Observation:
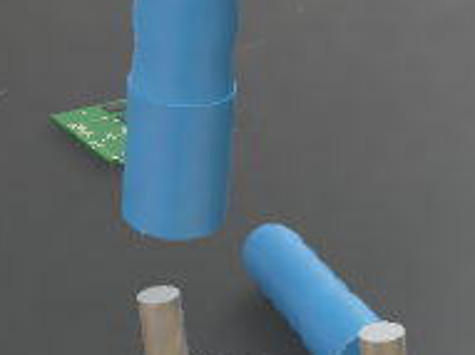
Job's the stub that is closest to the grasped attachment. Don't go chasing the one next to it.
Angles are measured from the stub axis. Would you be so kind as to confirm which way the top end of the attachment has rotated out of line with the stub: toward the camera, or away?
Toward

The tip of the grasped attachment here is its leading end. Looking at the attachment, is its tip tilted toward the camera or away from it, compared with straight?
away

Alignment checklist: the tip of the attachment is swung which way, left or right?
left

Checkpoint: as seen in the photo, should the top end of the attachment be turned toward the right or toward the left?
left

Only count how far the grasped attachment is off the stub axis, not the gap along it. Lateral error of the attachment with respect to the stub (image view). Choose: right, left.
Right
